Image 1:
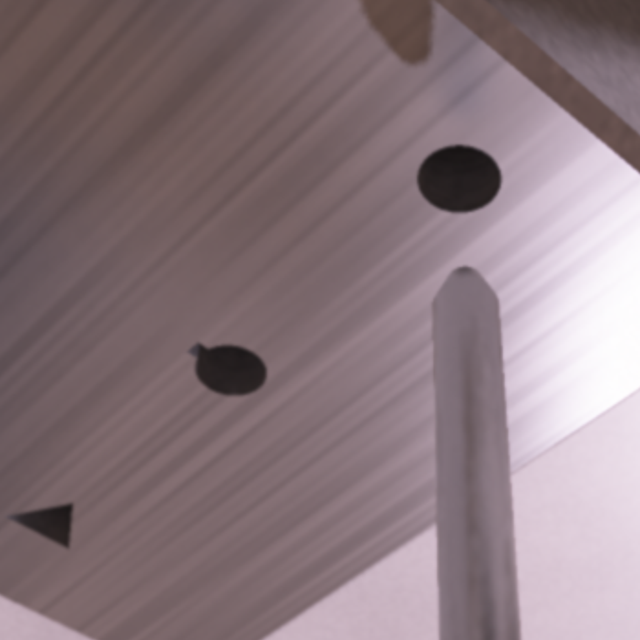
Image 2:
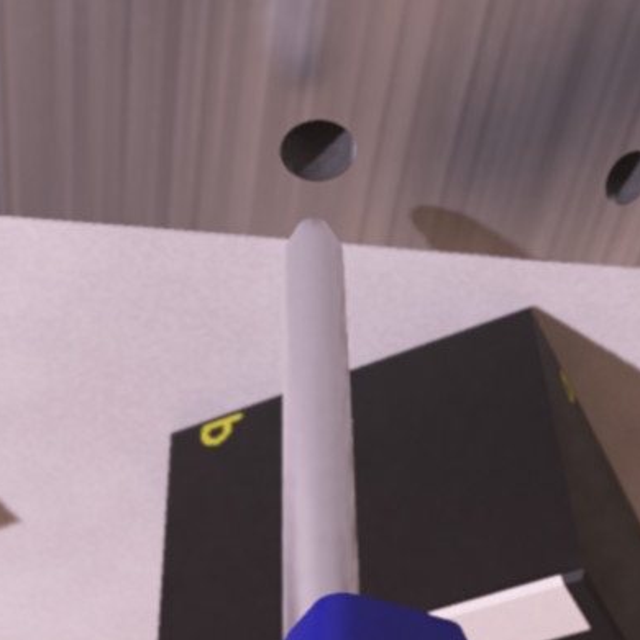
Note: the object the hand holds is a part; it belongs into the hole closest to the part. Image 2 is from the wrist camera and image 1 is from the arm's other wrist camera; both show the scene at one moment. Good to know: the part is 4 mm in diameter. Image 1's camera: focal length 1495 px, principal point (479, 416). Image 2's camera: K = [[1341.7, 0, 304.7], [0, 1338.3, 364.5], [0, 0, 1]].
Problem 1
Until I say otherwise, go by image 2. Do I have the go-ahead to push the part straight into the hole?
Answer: Not yet. Shift the part 0.6 mm right. Then push it straight in.
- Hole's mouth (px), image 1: (459, 179)
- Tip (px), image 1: (464, 279)
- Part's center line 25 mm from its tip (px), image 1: (478, 608)
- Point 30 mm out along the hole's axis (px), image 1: (458, 540)
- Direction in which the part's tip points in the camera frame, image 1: [-0.03, -0.71, 0.70]
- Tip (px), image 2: (312, 229)
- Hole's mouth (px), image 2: (318, 151)
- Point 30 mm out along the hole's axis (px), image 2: (333, 469)
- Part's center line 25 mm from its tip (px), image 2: (320, 534)
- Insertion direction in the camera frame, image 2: [-0.02, -0.71, 0.70]
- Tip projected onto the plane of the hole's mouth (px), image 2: (309, 148)
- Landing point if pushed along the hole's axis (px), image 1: (464, 186)
